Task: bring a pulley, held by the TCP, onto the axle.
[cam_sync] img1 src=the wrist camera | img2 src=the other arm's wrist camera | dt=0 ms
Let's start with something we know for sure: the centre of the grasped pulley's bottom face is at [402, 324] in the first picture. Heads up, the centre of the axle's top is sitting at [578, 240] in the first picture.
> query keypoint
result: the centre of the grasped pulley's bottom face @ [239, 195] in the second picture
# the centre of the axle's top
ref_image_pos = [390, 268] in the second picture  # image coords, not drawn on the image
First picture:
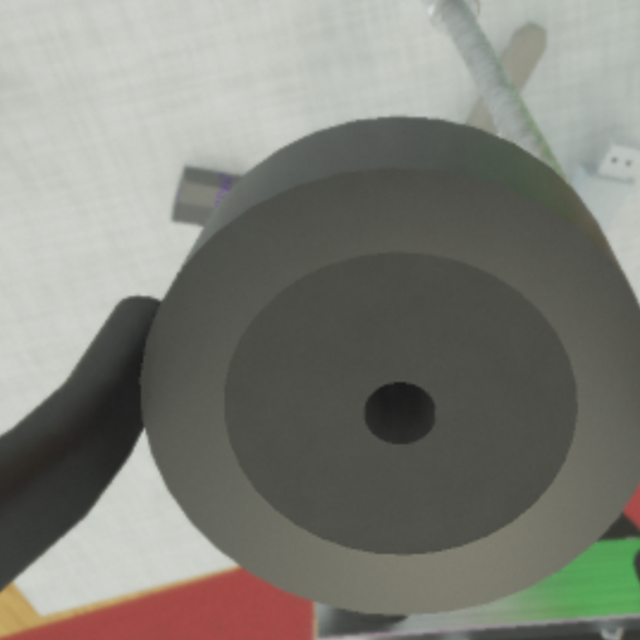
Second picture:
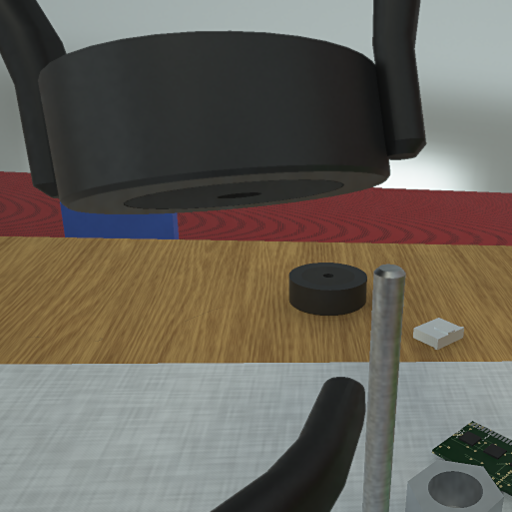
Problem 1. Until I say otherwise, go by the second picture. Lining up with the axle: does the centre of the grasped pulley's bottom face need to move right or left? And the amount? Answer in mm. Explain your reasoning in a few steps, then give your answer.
Leading end at [239, 195], axle at [390, 268]
Gap along the axis ≈ 10.8 mm
Pushed straight on, it lands at [241, 256]
Its miss has a component of 148.4 px left
Scale that way ≈ 5.78 px/mm
Offset = 148.4 / 5.78 = 25.7 mm
=> 25.7 mm right
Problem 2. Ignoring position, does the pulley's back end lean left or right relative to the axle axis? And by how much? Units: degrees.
9 deg left
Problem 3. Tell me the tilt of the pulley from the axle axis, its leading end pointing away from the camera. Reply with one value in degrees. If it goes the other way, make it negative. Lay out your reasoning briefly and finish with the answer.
If it were straight, the pulley would be seen about 76° from end-on
It's seen about 96° from end-on
Its back end leans 96 - 76 = 20° farther from the camera, so its leading end points closer to the camera
=> -20
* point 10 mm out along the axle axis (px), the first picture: [606, 293]
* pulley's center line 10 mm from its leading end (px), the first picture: [401, 369]
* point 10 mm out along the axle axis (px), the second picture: [393, 213]
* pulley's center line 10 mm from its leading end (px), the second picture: [230, 135]
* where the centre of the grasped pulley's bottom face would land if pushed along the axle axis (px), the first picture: [385, 264]
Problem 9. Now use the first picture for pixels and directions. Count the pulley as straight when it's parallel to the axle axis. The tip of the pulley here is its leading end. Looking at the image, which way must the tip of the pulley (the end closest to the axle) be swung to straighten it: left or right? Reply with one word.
left
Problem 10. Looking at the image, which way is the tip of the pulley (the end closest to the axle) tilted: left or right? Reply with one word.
right
